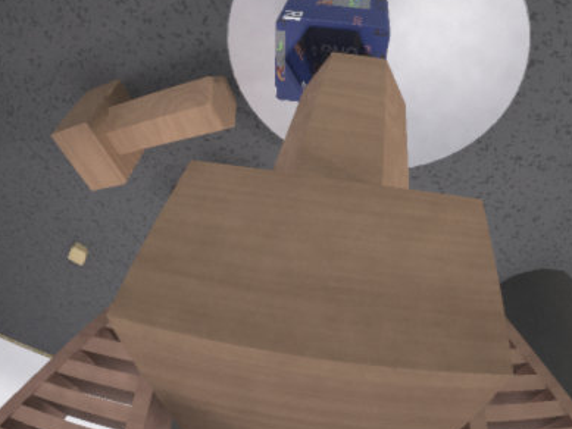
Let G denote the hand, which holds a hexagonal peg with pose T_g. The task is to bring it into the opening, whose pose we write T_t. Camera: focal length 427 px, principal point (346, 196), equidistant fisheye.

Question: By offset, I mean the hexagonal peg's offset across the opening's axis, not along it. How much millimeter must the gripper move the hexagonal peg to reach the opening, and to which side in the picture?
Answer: 8 mm to the left

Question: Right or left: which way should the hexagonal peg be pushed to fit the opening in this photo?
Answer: It should be pushed to the left.

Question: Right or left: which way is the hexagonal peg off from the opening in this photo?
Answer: It's off to the right.

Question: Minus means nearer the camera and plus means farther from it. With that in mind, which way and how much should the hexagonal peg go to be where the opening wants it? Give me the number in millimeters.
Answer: +1 mm

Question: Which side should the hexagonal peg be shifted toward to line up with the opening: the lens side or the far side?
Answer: the far side

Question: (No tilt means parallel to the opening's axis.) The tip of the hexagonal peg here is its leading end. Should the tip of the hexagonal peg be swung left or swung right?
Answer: It should be swung left.

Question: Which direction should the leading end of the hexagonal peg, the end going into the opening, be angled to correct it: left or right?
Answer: left

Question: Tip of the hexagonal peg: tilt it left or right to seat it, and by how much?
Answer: Left by 2.6°

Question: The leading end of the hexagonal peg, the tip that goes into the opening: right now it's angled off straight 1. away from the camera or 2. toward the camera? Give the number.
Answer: 1
